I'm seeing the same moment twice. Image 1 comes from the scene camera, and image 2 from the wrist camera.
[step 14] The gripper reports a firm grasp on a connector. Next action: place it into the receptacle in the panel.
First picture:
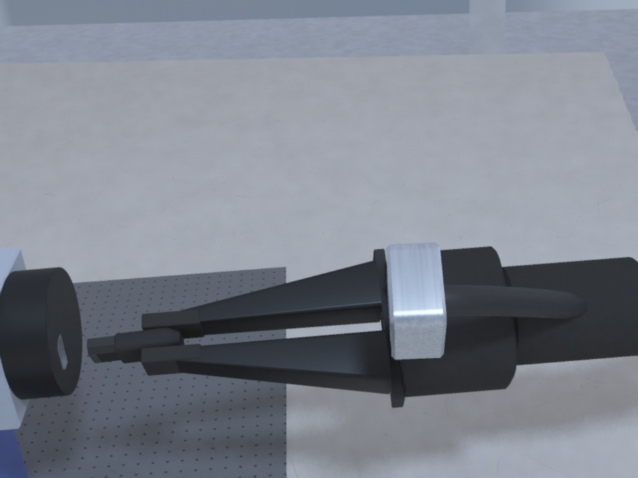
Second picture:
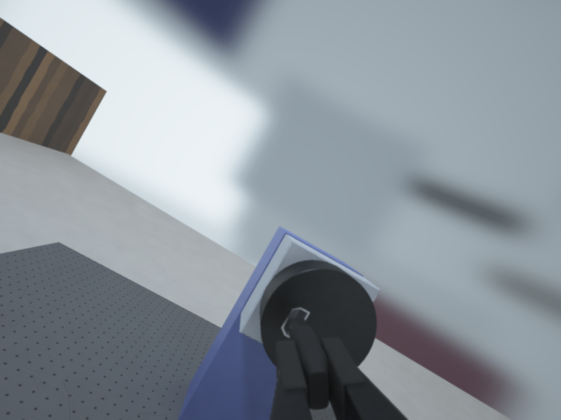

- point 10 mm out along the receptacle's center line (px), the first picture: (81, 351)

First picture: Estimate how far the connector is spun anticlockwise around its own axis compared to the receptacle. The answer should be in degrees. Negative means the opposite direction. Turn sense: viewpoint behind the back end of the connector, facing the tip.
+32

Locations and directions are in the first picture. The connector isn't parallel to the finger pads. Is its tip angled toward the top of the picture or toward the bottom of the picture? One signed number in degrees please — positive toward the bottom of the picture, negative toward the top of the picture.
+1
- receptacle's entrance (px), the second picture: (294, 322)
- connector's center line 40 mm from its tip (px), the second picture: (314, 378)
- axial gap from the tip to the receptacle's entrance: 15.5 mm
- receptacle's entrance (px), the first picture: (62, 353)
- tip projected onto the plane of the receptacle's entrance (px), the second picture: (292, 321)
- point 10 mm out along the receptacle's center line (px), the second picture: (297, 330)
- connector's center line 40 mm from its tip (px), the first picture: (167, 343)

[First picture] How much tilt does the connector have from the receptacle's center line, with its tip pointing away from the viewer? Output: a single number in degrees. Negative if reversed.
+1
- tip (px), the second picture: (296, 334)
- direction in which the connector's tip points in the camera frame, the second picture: [-0.09, -0.02, 1.00]

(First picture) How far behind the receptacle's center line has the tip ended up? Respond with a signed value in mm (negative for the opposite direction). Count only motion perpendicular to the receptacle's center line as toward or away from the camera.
-0.8
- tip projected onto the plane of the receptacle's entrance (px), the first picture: (61, 354)

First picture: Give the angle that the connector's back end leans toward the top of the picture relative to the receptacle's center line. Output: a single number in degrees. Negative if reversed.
+1
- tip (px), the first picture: (91, 352)
